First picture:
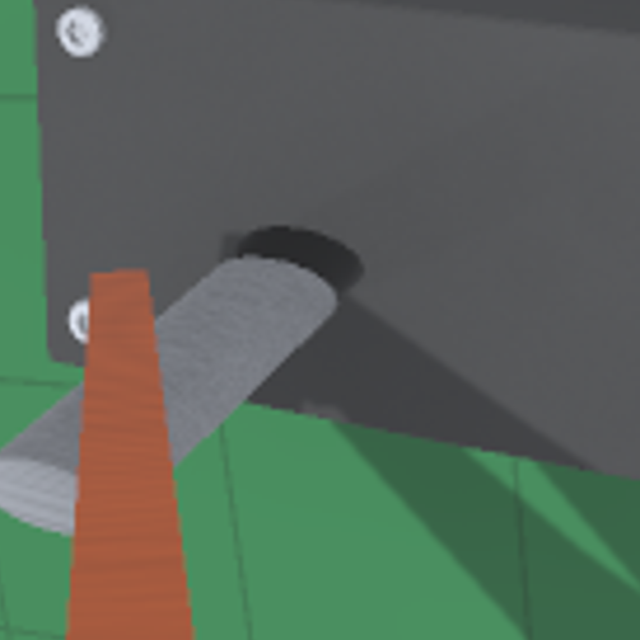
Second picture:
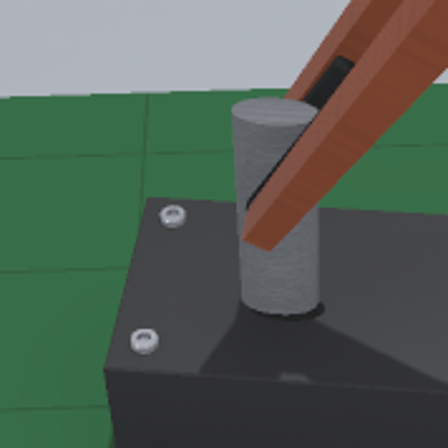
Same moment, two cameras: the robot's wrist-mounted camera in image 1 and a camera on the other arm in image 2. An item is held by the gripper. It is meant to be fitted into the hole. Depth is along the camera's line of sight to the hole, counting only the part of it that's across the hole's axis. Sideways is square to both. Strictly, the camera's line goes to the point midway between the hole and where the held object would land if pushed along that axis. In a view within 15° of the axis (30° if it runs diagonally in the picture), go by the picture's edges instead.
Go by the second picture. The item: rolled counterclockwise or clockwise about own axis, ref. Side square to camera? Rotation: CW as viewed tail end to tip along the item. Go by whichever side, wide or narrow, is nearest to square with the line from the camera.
Clockwise

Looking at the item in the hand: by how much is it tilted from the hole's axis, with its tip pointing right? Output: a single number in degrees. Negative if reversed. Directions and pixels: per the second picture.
0.4

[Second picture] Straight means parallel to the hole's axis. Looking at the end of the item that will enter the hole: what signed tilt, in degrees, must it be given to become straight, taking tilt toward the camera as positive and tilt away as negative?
2.1°

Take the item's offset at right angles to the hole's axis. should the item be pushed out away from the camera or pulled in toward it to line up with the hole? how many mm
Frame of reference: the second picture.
pushed out away from the camera, 1.6 mm

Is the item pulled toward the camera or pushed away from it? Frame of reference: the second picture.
pulled
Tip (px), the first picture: [275, 289]
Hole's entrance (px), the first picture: [299, 260]
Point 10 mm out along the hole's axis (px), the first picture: [249, 302]
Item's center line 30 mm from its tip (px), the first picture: [104, 444]
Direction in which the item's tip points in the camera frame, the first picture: [0.50, -0.26, 0.83]
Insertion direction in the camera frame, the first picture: [0.50, -0.23, 0.84]
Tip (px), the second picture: [279, 300]
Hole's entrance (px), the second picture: [286, 306]
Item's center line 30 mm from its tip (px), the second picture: [276, 158]
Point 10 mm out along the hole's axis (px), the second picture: [286, 261]
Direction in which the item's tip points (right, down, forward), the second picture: [0.02, 0.69, 0.72]
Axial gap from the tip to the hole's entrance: 3.1 mm
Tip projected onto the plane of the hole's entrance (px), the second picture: [279, 314]
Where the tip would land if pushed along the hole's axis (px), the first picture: [290, 276]

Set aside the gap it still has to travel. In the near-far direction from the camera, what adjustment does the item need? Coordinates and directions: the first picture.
Move it nearer the camera.
